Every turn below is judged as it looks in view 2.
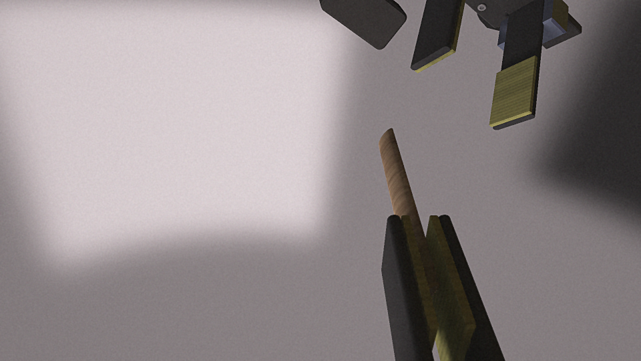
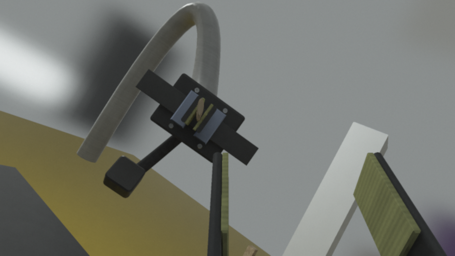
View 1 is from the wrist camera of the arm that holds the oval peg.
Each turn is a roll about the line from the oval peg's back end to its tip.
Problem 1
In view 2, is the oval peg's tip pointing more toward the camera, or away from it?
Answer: toward
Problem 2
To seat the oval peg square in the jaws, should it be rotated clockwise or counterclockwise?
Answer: clockwise
